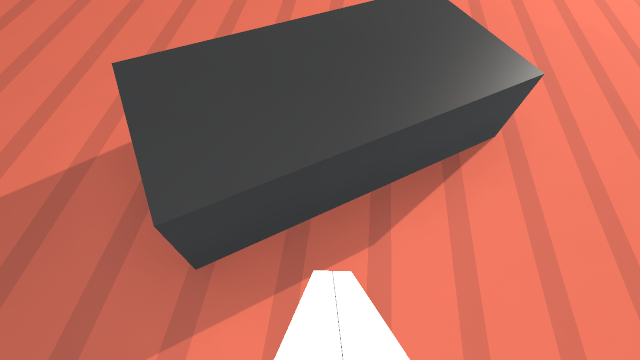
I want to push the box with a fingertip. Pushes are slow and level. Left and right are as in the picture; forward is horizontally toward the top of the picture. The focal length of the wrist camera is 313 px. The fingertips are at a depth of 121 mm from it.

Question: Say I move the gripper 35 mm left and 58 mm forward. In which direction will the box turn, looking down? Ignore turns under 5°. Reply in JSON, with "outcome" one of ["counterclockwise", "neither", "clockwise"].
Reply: {"outcome": "clockwise"}

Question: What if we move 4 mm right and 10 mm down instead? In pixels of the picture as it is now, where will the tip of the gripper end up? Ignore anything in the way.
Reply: [338, 284]
